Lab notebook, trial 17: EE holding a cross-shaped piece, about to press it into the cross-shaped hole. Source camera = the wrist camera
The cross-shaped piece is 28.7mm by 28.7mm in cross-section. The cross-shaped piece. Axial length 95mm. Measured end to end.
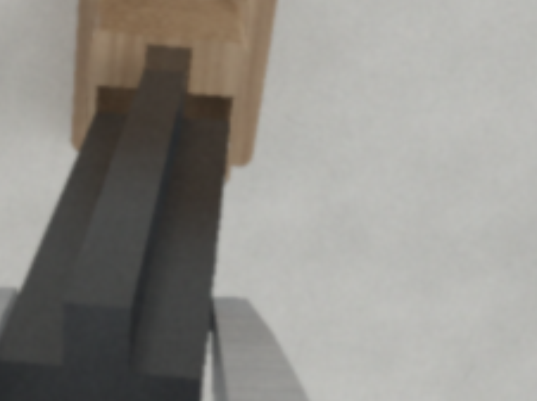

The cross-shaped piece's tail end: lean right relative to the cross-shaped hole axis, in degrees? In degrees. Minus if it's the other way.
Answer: -5
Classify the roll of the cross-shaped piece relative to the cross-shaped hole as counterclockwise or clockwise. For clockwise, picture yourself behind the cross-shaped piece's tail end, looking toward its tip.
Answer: Counterclockwise
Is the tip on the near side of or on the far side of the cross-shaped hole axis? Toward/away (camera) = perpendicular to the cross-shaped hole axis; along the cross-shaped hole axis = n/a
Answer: Far side
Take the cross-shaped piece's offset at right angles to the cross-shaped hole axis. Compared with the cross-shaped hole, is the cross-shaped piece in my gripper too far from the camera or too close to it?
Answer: It's too far from the camera.
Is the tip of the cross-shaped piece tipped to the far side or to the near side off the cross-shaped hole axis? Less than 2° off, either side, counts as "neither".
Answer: neither
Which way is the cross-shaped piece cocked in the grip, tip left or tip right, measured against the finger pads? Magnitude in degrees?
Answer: 5° right
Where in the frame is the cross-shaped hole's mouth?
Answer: (162, 112)
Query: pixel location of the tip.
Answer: (161, 135)
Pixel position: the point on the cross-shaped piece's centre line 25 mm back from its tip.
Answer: (149, 183)
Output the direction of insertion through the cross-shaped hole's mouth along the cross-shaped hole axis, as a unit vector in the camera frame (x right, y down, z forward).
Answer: [0.07, -0.53, 0.84]
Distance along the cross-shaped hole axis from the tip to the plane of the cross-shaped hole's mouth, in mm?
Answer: 8.9 mm
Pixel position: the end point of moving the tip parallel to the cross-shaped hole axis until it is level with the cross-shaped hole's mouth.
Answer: (162, 120)
